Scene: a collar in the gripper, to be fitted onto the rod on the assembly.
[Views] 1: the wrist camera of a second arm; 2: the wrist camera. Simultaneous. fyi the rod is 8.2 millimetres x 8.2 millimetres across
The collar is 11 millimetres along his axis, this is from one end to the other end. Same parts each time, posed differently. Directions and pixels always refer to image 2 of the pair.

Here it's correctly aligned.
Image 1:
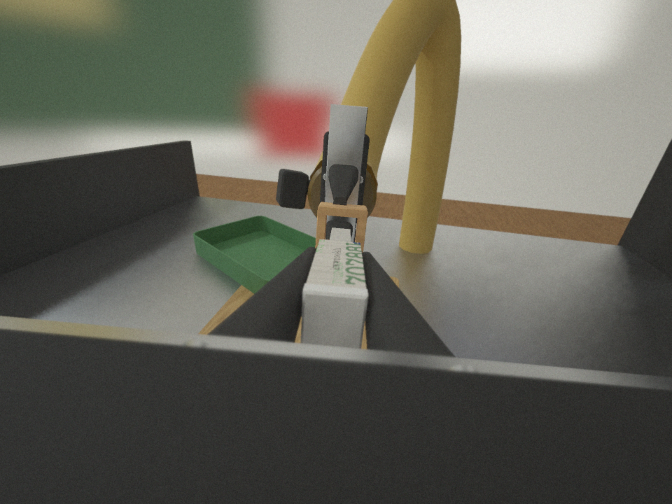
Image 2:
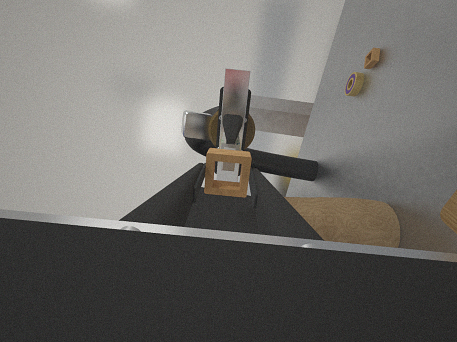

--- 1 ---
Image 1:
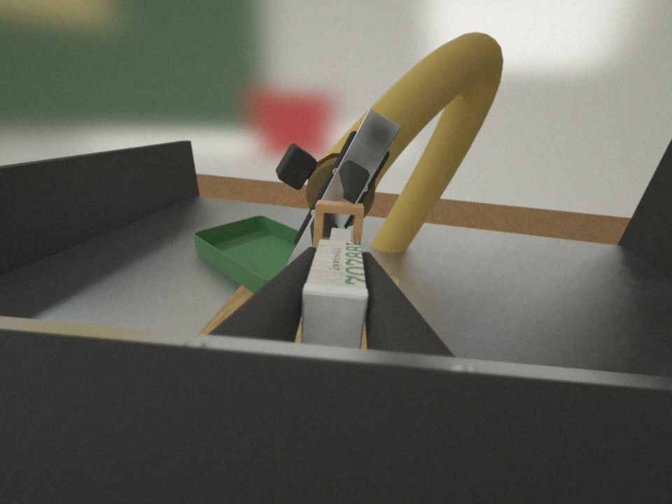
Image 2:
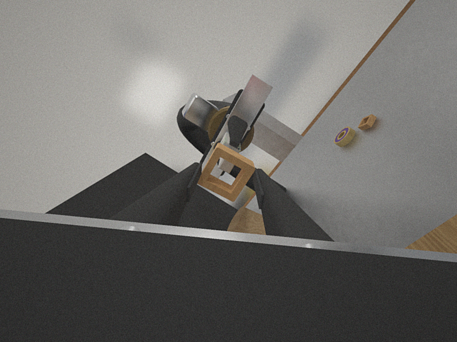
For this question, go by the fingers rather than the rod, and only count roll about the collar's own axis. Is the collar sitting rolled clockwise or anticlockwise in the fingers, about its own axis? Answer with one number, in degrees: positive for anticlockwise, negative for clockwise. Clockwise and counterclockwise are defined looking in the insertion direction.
-24.2

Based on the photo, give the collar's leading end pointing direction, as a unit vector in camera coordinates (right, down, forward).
[0.02, -0.35, 0.94]

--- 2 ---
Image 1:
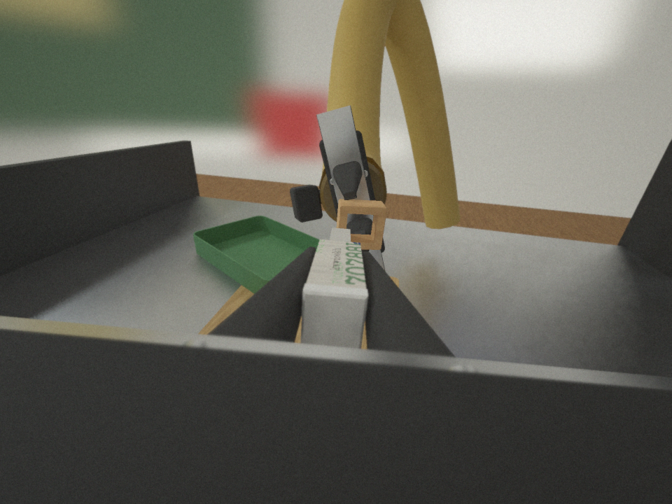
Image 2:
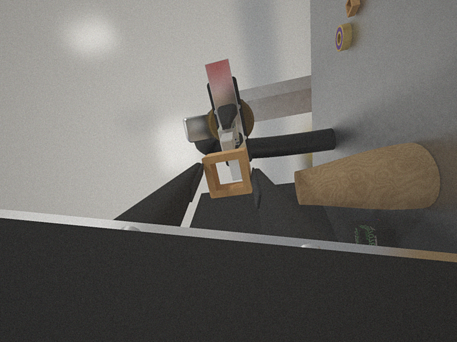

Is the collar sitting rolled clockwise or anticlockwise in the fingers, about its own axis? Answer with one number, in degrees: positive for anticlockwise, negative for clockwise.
17.6

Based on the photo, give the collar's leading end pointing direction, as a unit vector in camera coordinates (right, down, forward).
[0.17, -0.27, 0.95]

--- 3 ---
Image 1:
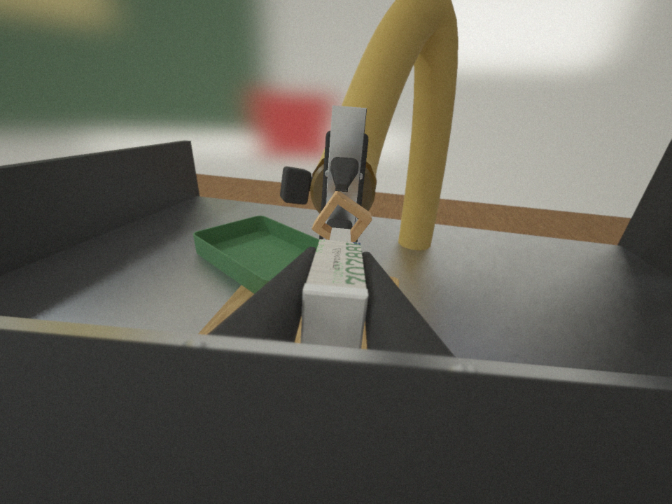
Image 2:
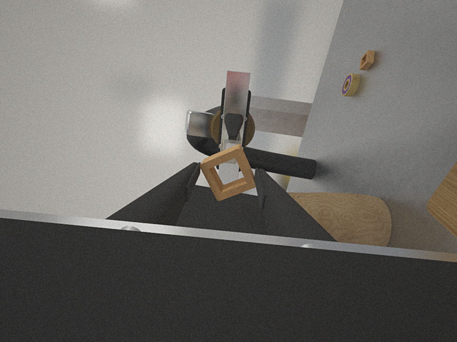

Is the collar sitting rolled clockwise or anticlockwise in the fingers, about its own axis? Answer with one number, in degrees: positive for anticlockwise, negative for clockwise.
30.2

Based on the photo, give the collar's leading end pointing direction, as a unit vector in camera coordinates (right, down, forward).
[0.09, -0.35, 0.93]

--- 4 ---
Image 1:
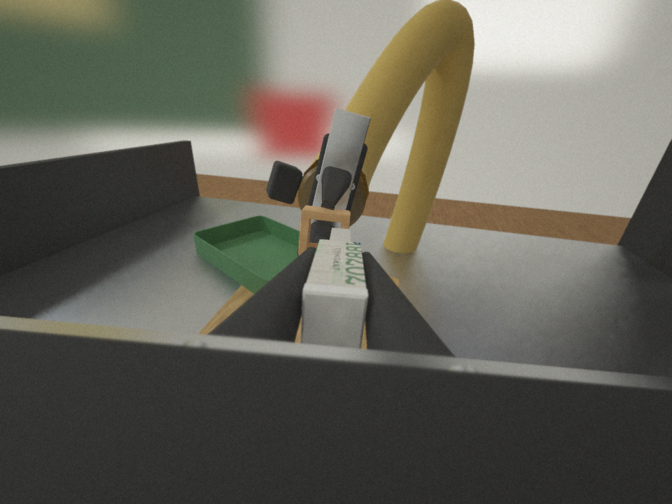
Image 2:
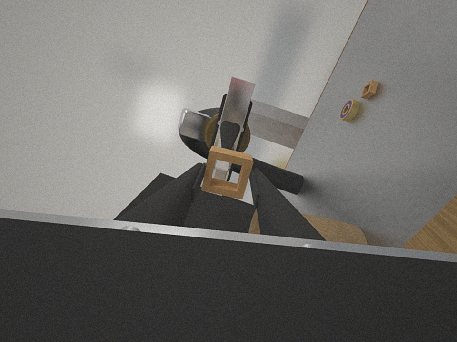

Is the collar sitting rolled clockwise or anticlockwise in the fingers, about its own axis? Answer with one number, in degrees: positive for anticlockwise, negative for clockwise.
-8.0

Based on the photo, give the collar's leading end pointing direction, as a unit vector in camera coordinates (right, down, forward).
[0.03, -0.35, 0.94]
